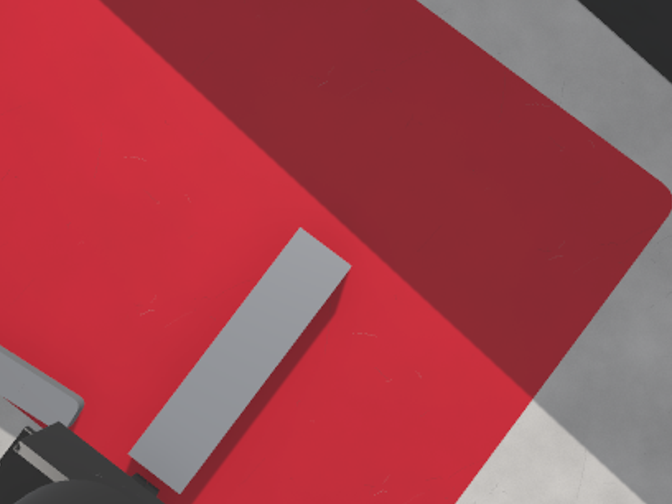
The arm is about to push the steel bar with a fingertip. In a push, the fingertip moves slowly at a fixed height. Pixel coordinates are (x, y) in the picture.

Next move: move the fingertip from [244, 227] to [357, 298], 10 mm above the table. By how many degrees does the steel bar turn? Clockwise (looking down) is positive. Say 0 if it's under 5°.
33
